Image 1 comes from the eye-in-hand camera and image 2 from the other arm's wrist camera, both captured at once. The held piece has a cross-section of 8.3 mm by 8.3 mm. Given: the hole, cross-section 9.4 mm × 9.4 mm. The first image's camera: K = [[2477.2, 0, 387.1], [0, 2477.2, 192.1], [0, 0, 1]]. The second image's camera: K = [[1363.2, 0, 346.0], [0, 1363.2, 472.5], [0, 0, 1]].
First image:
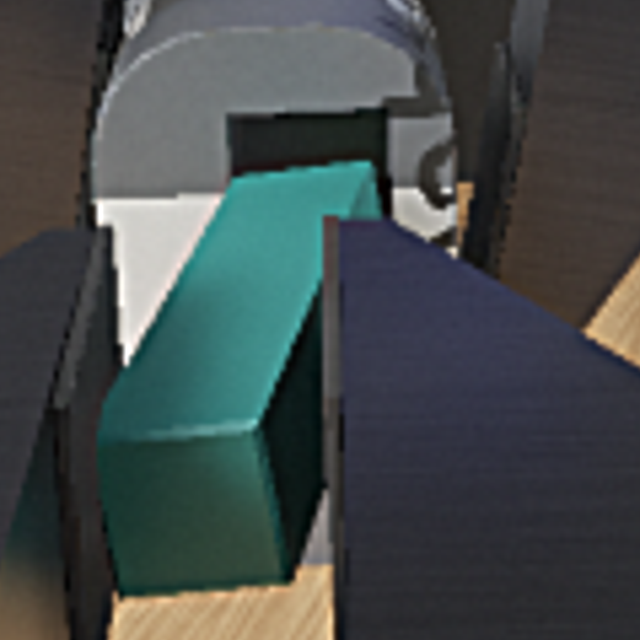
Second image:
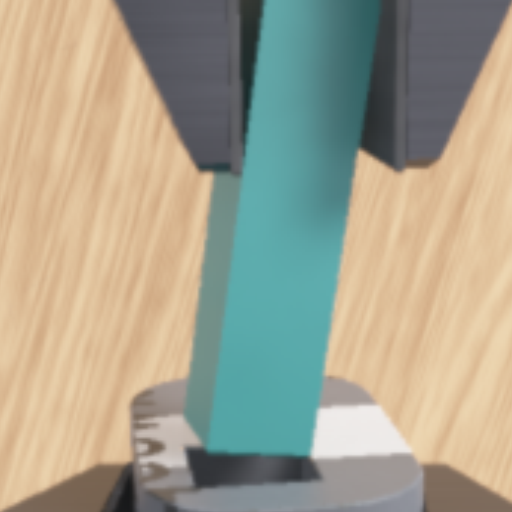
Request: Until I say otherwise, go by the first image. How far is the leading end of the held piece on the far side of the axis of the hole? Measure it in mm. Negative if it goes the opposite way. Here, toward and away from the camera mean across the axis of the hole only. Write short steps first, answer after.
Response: The first image: leading end at [315, 232], hole at [312, 190]
The second image: leading end at [245, 440], hole at [250, 462]
Let g be the gap along the axis, d the offset away from the first image's camera, and s the offset to the right in the first image
s ≈ 0.2 mm
In the first image it looks 2.5 mm out along the axis: 0.31 g + 0.95 d = 2.5
In the second image it looks 1.8 mm out along the axis: 0.94 g + 0.34 d - 0.02 s = 1.8
Solving: g = 1.1 mm, d = 2.3 mm
Answer: 2.3

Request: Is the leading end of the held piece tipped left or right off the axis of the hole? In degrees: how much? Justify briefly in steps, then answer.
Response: Leading end at [315, 232]
30 mm back along its center line: [218, 446]
If it were straight, that would be at [314, 440]
The difference has a component of 96.6 px left
At about 20.96 px/mm, that's 96.6 / 20.96 = 4.6 mm
Its rear end leans asin(4.6 / 30) = 9° that way, so its leading end points right
Answer: 9° right

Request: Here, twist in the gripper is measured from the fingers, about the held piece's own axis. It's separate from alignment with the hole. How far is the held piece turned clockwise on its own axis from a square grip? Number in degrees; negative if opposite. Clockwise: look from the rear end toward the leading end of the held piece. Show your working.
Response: Across its leading end, its midline runs from [248, 240] to [383, 224]
Square in the fingers, that would run from [247, 231] to [384, 233]
So it's rolled about 8° counterclockwise
Answer: -8

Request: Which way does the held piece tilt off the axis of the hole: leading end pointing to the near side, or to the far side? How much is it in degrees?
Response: 1° to the near side

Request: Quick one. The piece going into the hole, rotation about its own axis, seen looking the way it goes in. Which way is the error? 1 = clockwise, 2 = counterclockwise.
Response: 2

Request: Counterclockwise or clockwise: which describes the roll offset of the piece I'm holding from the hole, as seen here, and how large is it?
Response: Counterclockwise, 8°.

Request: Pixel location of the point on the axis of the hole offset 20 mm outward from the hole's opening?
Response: [311, 311]

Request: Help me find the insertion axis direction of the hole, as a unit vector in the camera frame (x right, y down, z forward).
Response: [-0.03, -0.31, 0.95]

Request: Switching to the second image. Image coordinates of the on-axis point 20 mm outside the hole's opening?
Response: [245, 200]

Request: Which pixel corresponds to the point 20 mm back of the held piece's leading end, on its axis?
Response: [280, 183]

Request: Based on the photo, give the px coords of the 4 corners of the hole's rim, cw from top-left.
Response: [184, 446], [301, 439], [321, 479], [194, 488]

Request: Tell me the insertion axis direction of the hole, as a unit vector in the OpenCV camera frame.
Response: [0.00, 0.94, 0.35]

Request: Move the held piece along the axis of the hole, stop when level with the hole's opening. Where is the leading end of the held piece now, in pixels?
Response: [245, 452]

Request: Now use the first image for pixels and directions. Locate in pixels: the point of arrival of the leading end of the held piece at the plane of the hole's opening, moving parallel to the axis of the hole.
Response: [315, 227]
